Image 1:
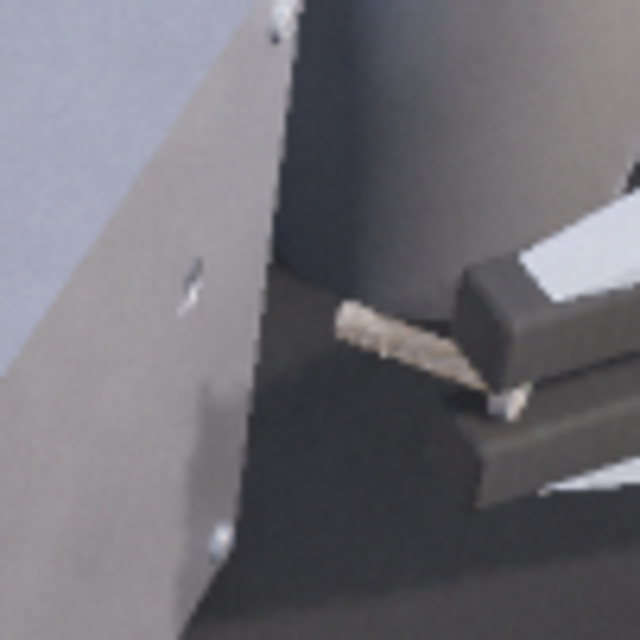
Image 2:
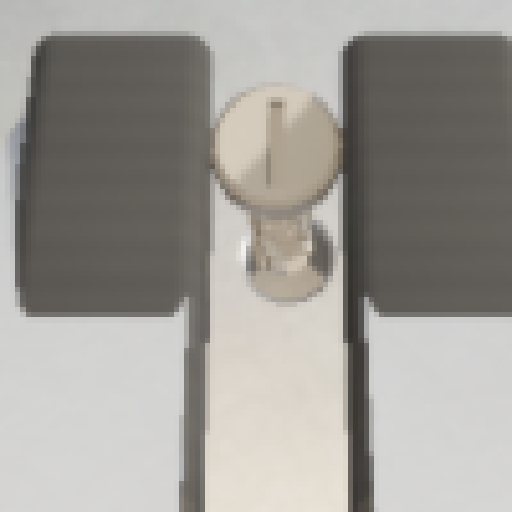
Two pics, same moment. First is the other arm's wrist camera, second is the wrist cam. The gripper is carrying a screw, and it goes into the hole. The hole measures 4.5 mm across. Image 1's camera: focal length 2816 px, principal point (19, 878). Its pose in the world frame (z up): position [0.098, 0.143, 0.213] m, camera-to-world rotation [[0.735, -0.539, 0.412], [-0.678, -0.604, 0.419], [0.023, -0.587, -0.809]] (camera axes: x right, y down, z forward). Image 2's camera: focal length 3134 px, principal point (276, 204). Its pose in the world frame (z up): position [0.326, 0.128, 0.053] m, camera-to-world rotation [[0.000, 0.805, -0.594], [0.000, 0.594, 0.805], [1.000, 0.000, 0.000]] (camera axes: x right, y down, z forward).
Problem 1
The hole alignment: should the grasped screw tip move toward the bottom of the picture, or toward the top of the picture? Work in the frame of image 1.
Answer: Down
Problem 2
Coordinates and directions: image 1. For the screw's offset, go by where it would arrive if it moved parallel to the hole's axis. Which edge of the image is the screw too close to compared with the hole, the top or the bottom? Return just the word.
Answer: top
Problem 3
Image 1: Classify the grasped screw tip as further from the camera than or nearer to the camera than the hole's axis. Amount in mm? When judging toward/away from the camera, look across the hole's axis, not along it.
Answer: 1.9 mm further
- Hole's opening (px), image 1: (190, 287)
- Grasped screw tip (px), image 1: (340, 318)
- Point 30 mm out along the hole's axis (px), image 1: (533, 400)
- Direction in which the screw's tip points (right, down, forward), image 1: [-0.88, -0.40, 0.24]
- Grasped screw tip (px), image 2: (282, 247)
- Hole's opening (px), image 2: (287, 257)
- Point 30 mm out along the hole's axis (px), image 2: (289, 100)
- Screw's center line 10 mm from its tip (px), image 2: (278, 186)
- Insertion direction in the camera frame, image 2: [0.00, 0.24, 0.97]
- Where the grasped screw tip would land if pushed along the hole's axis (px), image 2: (282, 301)
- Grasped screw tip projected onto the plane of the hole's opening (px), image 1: (201, 272)
